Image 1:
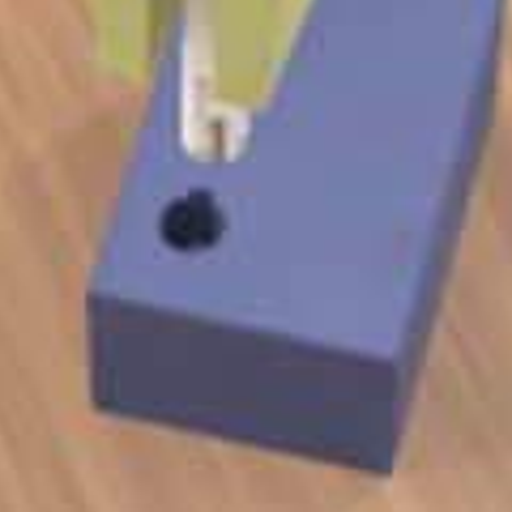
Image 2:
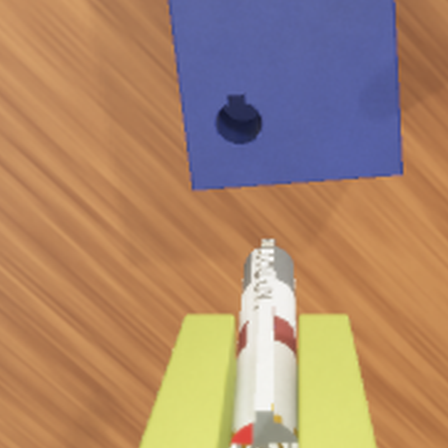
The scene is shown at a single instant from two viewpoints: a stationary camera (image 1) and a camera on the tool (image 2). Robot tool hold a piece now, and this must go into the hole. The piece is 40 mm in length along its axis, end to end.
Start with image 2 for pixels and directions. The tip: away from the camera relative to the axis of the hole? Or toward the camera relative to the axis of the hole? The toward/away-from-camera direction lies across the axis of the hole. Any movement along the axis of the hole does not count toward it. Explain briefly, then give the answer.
Image 2: tip at (269, 268), hole at (238, 123)
Image 1: tip at (214, 136), hole at (191, 223)
Let g be the gap along the axis, d the offset away from image 2's camera, and s the offset to the right in image 2
s ≈ 8.0 mm
In image 2 it looks 21.6 mm out along the axis: 0.36 g + 0.93 d - 0.06 s = 21.6
In image 1 it looks 10.8 mm out along the axis: 0.55 g - 0.75 d - 0.38 s = 10.8
Solving: g = 37.7 mm, d = 9.2 mm
Answer: Away
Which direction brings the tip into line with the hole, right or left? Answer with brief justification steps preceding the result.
Tip at (269, 268), hole at (238, 123)
Gap along the axis ≈ 37.9 mm
Pushed straight in, it lands at (274, 170)
Its miss has a component of 40.6 px right
Scale that way ≈ 5.05 px/mm
Offset = 40.6 / 5.05 = 8.0 mm
Answer: Left
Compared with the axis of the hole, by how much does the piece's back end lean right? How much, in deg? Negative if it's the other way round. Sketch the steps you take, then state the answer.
Tip at (269, 268)
30 mm back along its center line: (266, 390)
If it were straight, that would be at (262, 391)
The difference has a component of 3.9 px right
At about 7.99 px/mm, that's 3.9 / 7.99 = 0.5 mm
Its back end leans asin(0.5 / 30) = 1° that way, so its tip points left
Answer: 1
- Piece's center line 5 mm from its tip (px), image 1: (215, 114)
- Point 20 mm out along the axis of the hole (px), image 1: (190, 139)
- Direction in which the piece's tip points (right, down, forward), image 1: [-0.02, 0.45, 0.89]
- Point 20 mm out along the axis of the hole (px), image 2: (231, 164)
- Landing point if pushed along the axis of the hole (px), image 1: (215, 298)
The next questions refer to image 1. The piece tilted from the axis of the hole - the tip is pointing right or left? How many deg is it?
Left, 1 degree
